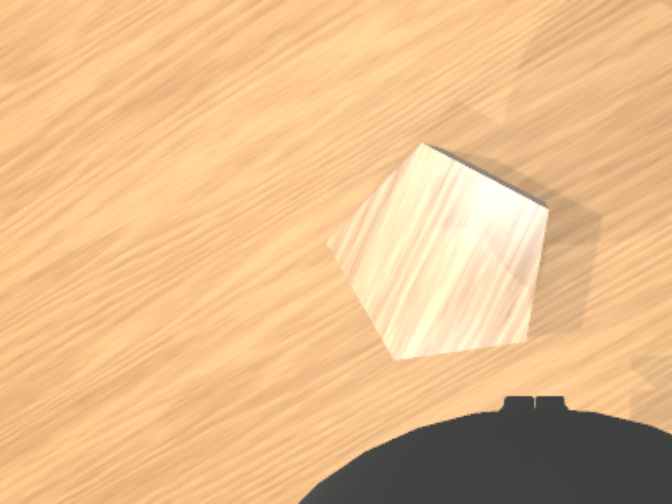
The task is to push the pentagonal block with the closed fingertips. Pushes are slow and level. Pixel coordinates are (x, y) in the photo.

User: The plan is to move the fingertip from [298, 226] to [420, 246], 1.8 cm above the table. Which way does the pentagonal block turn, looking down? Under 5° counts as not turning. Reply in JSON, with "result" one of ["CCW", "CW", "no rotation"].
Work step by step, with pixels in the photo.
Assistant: In the photo, it goes mostly right.
The center of mass is at [452, 252].
The push's line passes through the center of mass.
Pushing right, through the center of mass, slides it with almost no turn.
Answer: {"result": "no rotation"}
